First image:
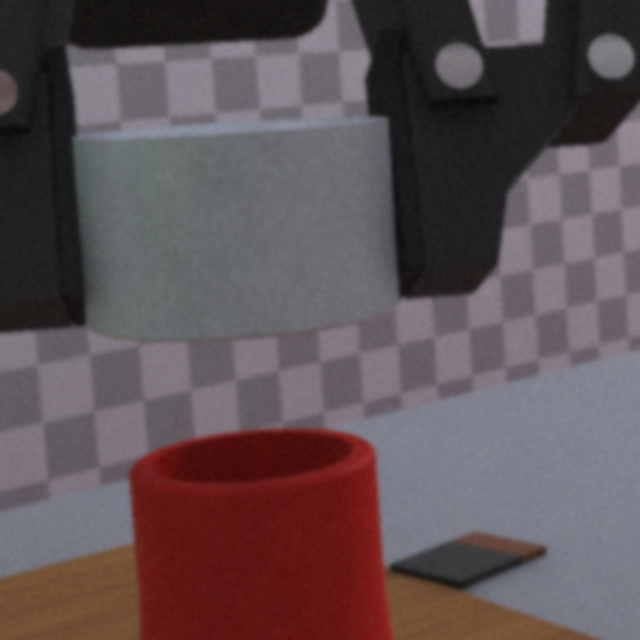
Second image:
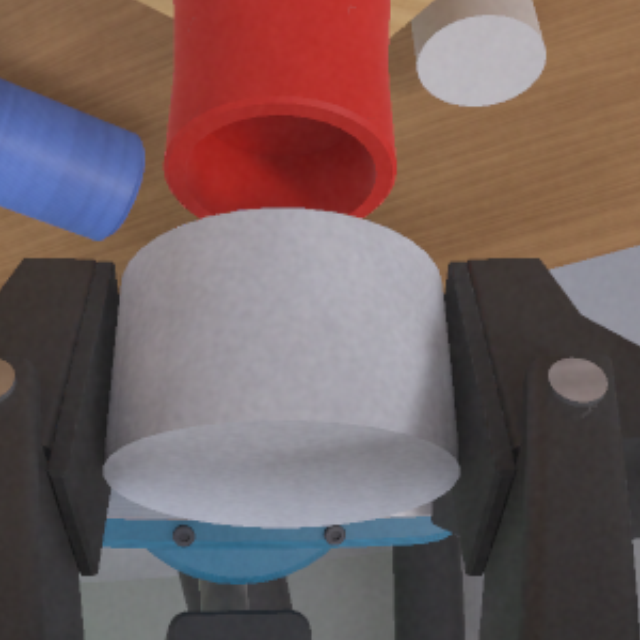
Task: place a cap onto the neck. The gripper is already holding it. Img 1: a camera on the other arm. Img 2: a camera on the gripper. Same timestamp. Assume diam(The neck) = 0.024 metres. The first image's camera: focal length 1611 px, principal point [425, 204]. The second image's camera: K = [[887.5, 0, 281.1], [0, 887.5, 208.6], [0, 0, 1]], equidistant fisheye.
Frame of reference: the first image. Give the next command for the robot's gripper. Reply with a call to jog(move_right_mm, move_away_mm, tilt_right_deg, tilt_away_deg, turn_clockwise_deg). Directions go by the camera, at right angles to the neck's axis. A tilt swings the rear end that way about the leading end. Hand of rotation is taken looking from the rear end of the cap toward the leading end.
jog(-0.2, 0.0, 0, 0, 0)
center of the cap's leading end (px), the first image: [244, 314]
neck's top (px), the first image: [252, 455]
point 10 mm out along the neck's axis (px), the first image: [245, 355]
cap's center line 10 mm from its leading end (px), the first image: [237, 211]
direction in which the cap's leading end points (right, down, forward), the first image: [0.06, 0.99, 0.09]
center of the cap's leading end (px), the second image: [281, 297]
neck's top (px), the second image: [280, 178]
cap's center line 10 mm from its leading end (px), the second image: [281, 396]
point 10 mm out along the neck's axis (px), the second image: [279, 261]
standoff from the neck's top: 14.0 mm
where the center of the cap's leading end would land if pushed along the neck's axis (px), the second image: [282, 178]
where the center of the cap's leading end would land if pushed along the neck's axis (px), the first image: [255, 455]
